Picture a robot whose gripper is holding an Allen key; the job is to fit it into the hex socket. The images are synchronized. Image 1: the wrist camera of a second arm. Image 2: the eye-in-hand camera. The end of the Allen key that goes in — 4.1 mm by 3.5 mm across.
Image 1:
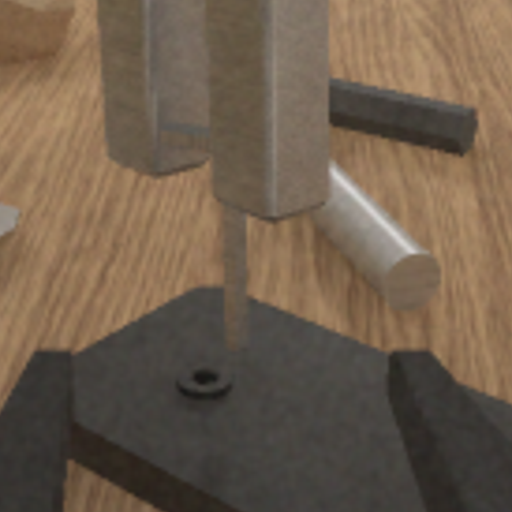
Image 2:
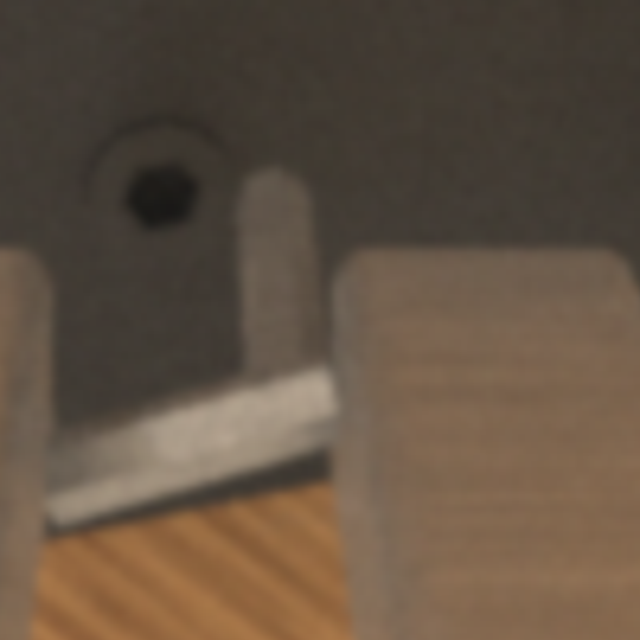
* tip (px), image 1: (237, 347)
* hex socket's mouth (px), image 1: (204, 376)
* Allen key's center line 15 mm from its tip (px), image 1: (235, 258)
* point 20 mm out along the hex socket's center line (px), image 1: (203, 267)
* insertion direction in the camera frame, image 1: [0.03, 0.88, 0.48]
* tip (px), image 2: (272, 199)
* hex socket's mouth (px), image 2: (163, 200)
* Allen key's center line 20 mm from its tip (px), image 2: (283, 313)
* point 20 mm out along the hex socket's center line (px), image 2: (196, 323)
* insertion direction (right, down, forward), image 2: [-0.09, -0.34, 0.94]
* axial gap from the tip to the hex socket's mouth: 7.3 mm
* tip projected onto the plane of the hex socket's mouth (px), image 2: (257, 159)
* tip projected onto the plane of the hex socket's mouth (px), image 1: (237, 385)
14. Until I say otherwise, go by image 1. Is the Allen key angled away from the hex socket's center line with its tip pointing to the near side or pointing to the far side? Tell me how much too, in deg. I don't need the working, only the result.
6° to the near side
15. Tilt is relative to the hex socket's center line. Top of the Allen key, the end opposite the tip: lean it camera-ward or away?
Camera-ward
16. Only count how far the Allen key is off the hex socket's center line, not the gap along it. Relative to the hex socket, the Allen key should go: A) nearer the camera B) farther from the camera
B
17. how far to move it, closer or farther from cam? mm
farther, 2.8 mm
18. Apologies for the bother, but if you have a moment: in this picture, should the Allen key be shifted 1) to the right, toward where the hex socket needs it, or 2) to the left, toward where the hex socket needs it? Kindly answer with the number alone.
2
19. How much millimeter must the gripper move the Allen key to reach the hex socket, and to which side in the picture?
5.3 mm to the left
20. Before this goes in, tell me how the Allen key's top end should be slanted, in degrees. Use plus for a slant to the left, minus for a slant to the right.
-2°
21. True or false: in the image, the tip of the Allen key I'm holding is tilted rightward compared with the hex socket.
True
